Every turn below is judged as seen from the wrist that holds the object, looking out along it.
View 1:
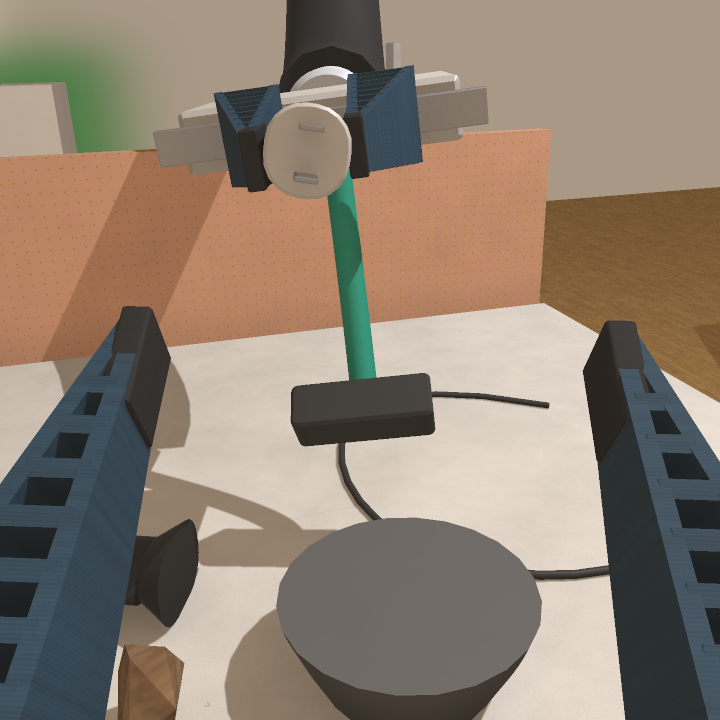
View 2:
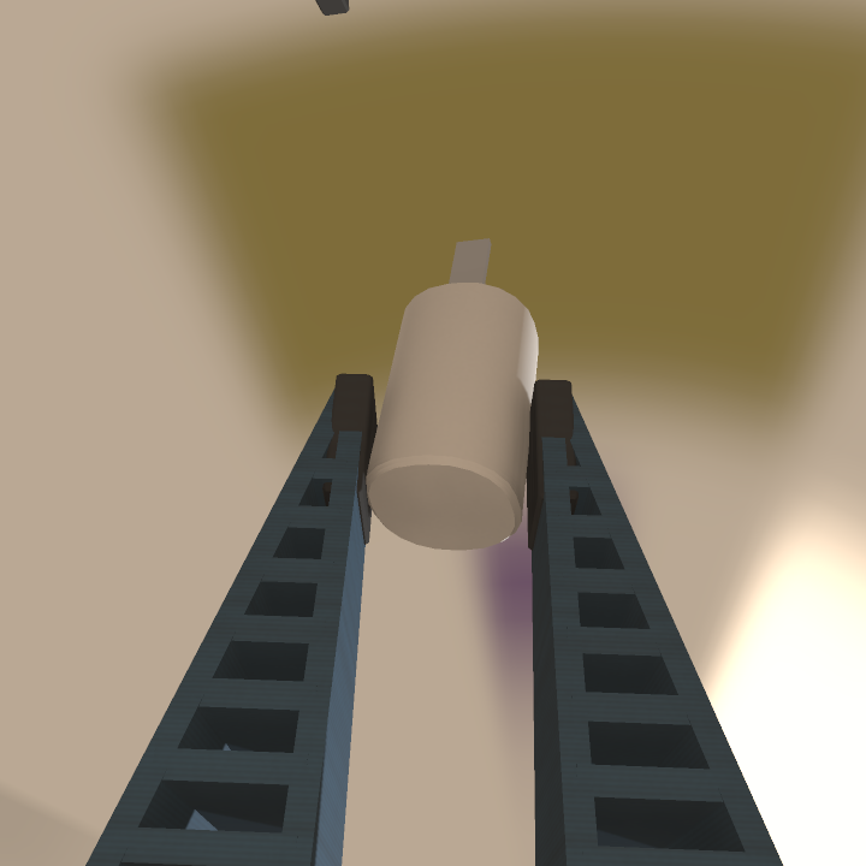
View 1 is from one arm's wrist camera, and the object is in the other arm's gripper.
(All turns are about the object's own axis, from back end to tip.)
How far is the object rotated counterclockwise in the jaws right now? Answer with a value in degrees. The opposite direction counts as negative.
+15

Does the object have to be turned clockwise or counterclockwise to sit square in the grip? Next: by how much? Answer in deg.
Clockwise, 15°

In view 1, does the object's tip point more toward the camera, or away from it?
Toward
